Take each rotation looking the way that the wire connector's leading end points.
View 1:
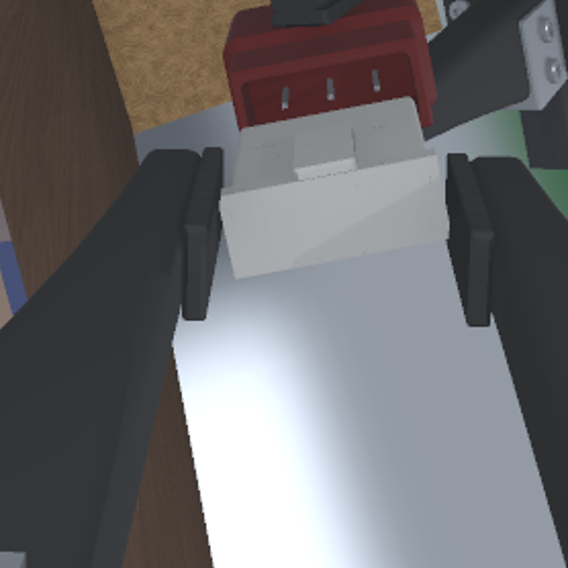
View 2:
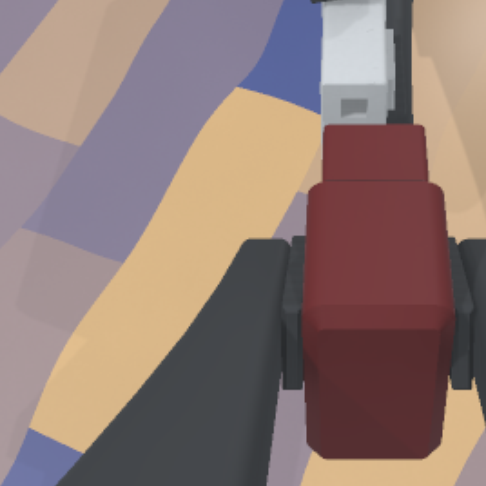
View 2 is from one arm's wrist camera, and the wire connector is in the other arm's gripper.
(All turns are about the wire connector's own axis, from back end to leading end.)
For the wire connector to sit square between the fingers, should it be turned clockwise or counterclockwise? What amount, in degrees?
clockwise, 13 deg
